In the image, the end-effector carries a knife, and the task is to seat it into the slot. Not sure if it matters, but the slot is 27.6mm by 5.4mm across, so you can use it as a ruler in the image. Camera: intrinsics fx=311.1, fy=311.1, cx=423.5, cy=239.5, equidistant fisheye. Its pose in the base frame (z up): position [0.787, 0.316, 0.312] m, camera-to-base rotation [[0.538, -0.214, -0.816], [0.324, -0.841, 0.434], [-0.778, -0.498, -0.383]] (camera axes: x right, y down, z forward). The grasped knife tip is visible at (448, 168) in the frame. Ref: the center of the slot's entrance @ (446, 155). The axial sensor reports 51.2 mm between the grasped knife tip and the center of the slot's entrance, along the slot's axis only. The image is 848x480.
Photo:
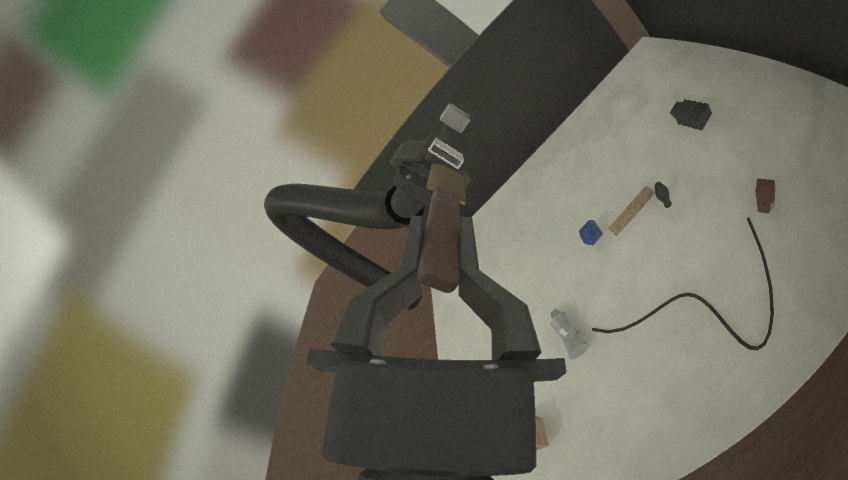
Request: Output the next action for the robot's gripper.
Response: Tilt the knife's tail end 5.8° toward the top of the picture, pivoting on its tip. Roll it 7.3° clockwise, as seen from its tail end. Move the knife 2.5 mm left. Then guide it straight in.
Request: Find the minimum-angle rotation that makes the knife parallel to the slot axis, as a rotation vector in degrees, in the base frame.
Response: [-3, -1, 5]
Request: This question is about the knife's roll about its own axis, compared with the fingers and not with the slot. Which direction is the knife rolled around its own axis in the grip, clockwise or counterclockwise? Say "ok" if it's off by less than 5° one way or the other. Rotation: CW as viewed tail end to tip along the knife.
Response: clockwise
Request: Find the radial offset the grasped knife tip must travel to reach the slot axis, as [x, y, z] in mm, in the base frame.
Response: [-1.5, -0.6, 2.0]
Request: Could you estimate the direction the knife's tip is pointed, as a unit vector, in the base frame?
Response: [-0.53, 0.84, -0.14]
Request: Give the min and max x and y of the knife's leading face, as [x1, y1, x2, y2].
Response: [441, 165, 455, 172]
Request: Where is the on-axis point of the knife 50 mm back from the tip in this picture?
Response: (445, 196)
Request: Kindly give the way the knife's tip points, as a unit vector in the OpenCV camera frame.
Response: [0.10, -0.52, 0.85]
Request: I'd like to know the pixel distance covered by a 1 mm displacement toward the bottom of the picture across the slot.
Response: 1.1
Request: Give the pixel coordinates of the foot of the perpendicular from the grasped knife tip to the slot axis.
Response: (444, 168)
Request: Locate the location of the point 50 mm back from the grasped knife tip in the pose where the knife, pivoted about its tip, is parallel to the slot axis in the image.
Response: (447, 188)
